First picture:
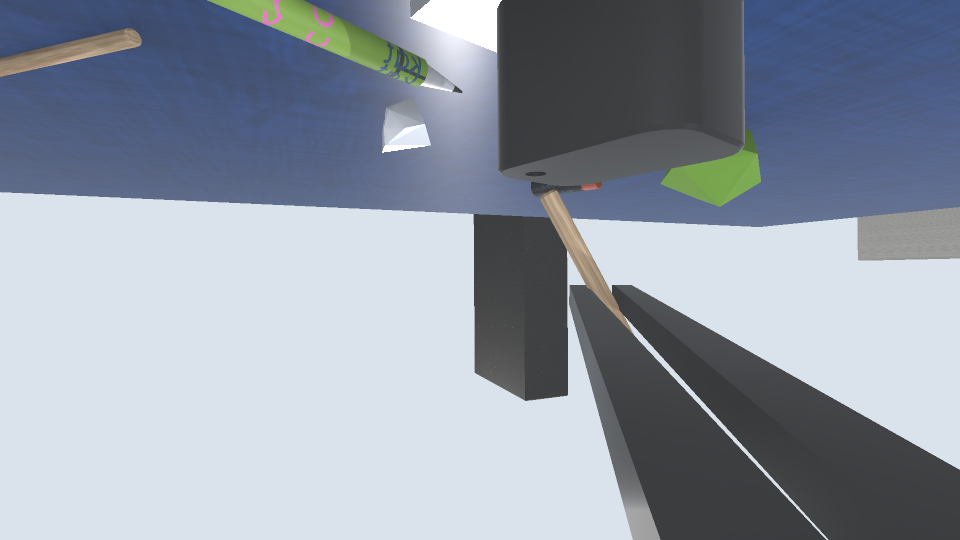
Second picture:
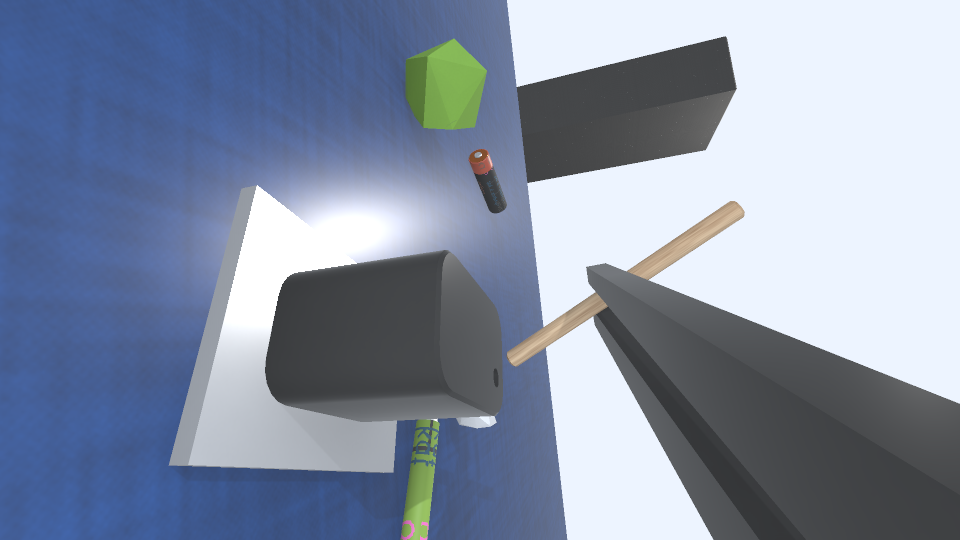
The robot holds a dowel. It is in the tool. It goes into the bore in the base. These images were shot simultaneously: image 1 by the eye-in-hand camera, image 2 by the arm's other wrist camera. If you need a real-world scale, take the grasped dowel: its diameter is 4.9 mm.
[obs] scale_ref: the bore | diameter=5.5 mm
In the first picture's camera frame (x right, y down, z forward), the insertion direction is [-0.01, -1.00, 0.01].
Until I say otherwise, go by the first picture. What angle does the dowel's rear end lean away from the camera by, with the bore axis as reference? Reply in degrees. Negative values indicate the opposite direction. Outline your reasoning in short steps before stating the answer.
If it were straight, the dowel would be seen about 80° from end-on
It's seen about 88° from end-on
Its rear end leans 88 - 80 = 8° away from the camera, so its tip points towards the camera
Final answer: 8
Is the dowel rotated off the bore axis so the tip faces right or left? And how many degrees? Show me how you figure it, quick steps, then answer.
Tip at (547, 192)
30 mm back along its center line: (600, 293)
If it were straight, that would be at (548, 307)
The difference has a component of 53.9 px right
At about 3.88 px/mm, that's 53.9 / 3.88 = 13.9 mm
Its rear end leans asin(13.9 / 30) = 28° that way, so its tip points left
Final answer: Left, 28°
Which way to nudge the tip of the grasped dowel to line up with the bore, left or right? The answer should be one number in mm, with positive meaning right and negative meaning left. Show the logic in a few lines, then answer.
Tip at (547, 192), bore at (535, 174)
Gap along the axis ≈ 4.2 mm
Pushed straight in, it lands at (547, 176)
Its miss has a component of 11.3 px right
Scale that way ≈ 3.91 px/mm
Offset = 11.3 / 3.91 = 2.9 mm
Final answer: -2.9
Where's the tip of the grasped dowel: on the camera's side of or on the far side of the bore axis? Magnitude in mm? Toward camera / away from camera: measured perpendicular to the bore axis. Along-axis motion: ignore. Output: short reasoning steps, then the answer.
The first picture: tip at (547, 192), bore at (535, 174)
The second picture: tip at (510, 360), bore at (496, 377)
Let g be the gap along the axis, d the offset away from the first picture's camera, and s the offset to the right in the first picture
s ≈ 2.9 mm
In the first picture it looks 4.9 mm out along the axis: 0.98 g + 0.21 d = 4.9
In the second picture it looks -4.6 mm across the axis (down is positive): -0.57 d - 0.82 s = -4.6
Solving: g = 4.2 mm, d = 3.9 mm
Final answer: Far side, 3.9 mm
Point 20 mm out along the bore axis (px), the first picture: (536, 252)
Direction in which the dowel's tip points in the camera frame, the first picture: [-0.48, -0.88, -0.04]
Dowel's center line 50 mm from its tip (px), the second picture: (664, 257)
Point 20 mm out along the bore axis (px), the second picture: (567, 372)
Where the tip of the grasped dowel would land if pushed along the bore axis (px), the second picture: (496, 361)
